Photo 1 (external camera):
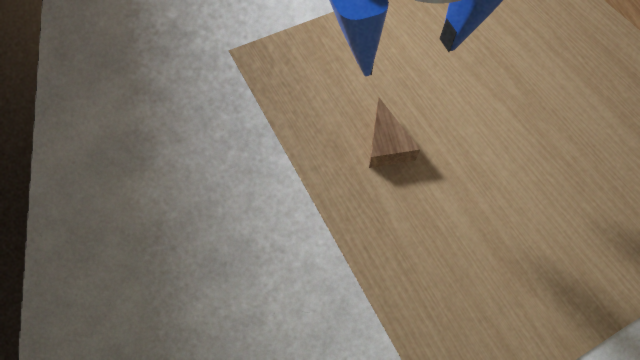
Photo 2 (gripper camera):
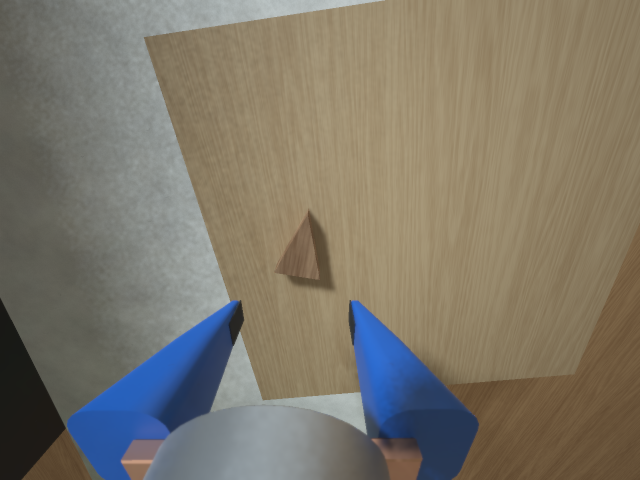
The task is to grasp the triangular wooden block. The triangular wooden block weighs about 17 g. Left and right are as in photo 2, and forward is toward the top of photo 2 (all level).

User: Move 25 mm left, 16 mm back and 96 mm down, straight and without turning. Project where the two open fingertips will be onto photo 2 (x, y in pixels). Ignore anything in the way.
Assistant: (247, 257) and (310, 257)

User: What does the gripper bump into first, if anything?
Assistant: The triangular wooden block
